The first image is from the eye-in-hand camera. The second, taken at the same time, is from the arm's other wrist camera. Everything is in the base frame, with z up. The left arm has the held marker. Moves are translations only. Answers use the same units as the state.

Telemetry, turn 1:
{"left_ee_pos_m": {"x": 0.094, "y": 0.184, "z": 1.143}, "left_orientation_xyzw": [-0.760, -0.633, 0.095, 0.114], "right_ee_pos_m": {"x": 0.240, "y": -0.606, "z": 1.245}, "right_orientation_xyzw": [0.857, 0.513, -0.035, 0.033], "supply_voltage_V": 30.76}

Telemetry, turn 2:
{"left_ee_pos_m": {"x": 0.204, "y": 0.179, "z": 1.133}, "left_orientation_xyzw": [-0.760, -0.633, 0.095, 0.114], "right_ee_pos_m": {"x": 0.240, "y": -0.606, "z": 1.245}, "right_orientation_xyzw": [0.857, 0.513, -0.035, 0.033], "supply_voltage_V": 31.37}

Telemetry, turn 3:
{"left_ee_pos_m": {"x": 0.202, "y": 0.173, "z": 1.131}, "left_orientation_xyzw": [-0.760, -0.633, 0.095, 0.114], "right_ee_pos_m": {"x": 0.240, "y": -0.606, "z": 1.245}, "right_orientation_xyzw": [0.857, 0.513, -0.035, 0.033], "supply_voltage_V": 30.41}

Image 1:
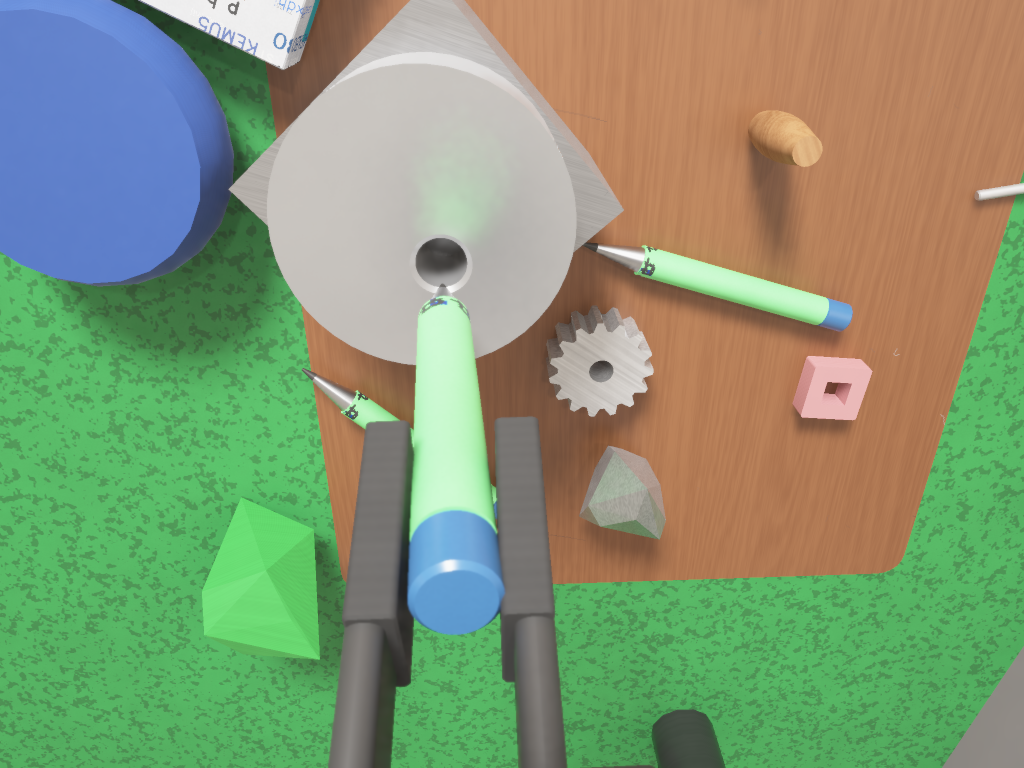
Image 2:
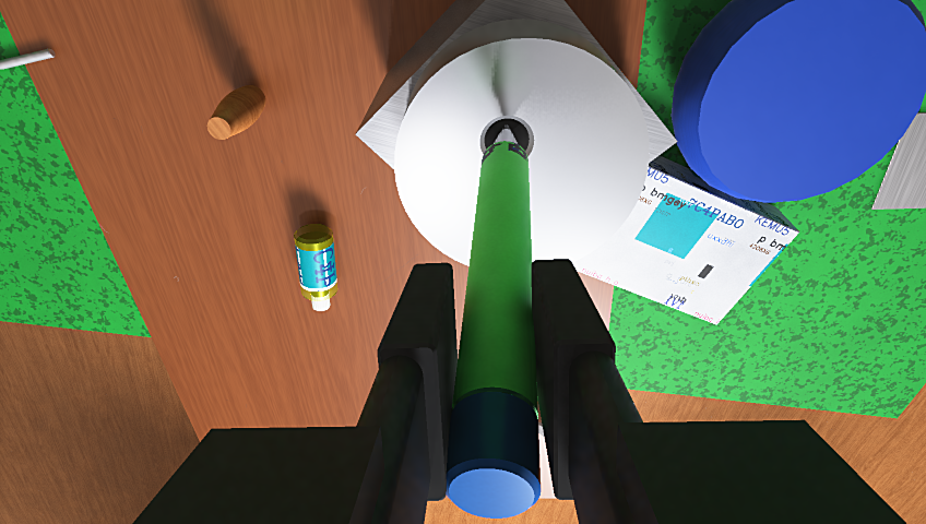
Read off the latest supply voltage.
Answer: 30.41 V
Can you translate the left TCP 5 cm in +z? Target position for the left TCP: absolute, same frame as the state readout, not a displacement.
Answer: {"x": 0.202, "y": 0.173, "z": 1.181}
